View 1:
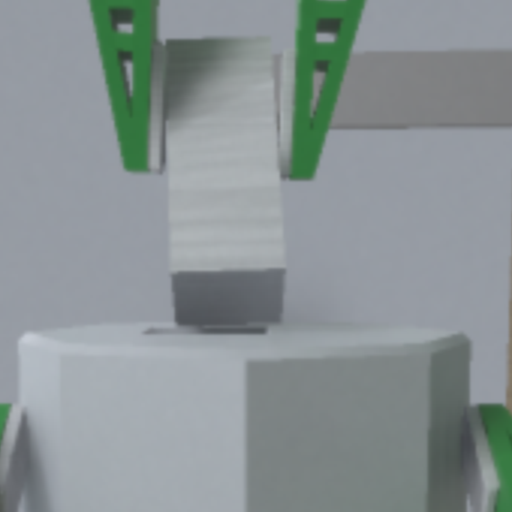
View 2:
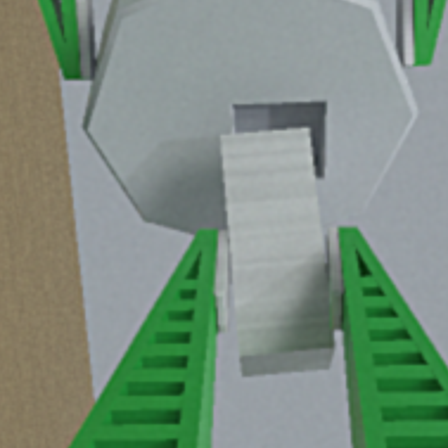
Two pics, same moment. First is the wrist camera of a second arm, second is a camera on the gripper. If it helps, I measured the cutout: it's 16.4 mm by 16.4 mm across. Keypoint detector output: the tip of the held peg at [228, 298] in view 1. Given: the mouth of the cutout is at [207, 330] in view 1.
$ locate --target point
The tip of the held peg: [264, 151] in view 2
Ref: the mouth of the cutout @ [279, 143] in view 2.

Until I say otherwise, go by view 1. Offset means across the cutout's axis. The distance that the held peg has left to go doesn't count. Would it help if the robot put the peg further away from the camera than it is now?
Yes
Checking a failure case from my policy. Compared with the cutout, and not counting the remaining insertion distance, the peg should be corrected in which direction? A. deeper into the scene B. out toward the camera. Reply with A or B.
A
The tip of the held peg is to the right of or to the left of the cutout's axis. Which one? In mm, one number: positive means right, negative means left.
3
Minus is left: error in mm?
3 mm
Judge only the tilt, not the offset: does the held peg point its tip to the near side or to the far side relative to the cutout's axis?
Near side
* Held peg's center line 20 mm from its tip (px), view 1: [223, 176]
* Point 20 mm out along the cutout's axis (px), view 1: [207, 181]
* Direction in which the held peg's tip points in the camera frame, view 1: [0.04, 0.92, -0.39]
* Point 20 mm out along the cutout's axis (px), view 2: [286, 207]
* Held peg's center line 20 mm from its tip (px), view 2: [275, 257]
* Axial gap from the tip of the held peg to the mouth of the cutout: 4 mm
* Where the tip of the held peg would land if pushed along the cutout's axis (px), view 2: [263, 138]
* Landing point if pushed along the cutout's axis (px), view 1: [228, 330]
